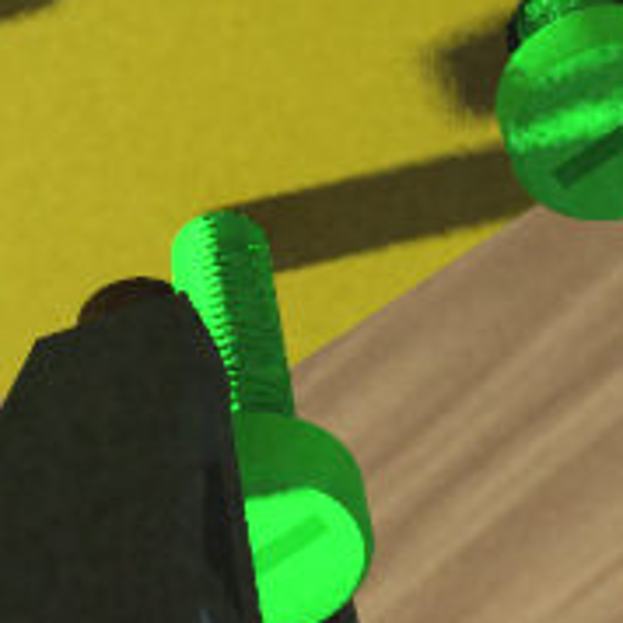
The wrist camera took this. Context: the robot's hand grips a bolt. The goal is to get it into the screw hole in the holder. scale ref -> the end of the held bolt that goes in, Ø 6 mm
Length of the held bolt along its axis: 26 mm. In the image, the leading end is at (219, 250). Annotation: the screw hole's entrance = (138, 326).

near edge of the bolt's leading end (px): (216, 209)
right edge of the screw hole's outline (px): (199, 319)
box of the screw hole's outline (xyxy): [75, 277, 199, 374]
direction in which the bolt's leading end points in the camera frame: [-0.09, -0.49, 0.87]
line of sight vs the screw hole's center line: 39°
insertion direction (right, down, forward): [-0.10, -0.52, 0.85]
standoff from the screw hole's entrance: 0.3 mm
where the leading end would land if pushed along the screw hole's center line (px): (219, 247)
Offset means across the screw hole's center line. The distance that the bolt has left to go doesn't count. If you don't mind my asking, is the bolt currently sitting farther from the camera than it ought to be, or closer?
closer
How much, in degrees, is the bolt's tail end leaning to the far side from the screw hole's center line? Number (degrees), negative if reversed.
-2
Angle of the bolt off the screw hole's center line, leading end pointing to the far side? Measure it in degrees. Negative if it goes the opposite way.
2
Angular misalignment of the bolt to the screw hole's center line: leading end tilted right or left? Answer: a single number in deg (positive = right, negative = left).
0
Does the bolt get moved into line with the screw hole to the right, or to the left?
left
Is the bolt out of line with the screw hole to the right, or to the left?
right
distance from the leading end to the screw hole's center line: 7.5 mm
